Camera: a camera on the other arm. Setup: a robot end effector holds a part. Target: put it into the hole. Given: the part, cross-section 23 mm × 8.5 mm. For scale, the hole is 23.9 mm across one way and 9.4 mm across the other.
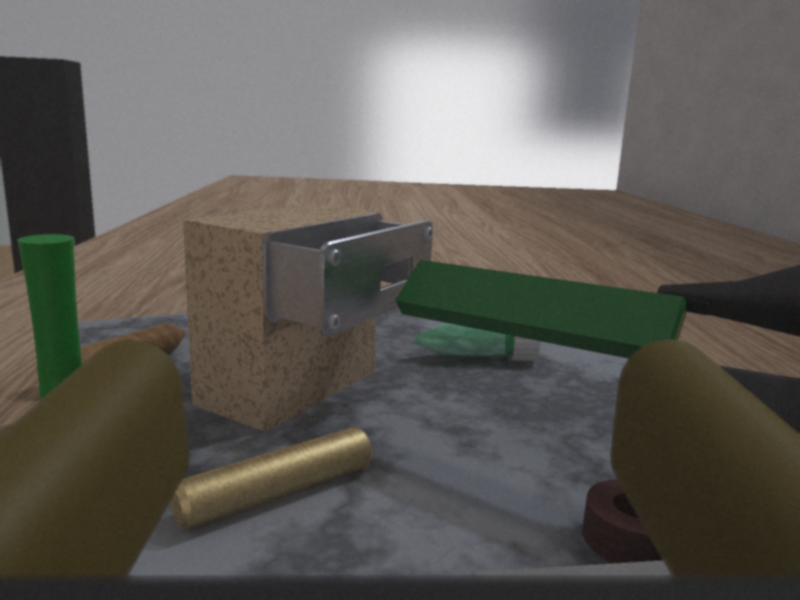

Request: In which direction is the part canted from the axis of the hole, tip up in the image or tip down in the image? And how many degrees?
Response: down, 1°
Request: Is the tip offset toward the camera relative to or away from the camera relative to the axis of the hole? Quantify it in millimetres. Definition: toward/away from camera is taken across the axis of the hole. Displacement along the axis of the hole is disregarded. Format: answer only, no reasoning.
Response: 0 mm
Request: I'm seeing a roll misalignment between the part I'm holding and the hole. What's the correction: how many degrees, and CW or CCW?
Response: 36° CW
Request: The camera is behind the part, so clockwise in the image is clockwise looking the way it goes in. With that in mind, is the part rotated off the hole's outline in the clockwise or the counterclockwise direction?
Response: It's rotated off in the counterclockwise direction.
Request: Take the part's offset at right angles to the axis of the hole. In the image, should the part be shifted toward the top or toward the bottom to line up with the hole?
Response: Toward the top
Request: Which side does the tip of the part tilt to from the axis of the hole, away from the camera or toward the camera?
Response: away
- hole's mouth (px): (397, 273)
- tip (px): (408, 286)
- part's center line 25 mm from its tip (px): (462, 295)
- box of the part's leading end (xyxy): [394, 263, 421, 309]
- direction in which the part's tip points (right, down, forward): [-0.84, -0.15, 0.53]
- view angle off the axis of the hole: 60°
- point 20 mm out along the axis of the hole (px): (439, 281)
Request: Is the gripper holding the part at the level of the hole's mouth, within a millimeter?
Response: no
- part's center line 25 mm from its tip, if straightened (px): (463, 296)
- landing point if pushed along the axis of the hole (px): (395, 283)
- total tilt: 2°
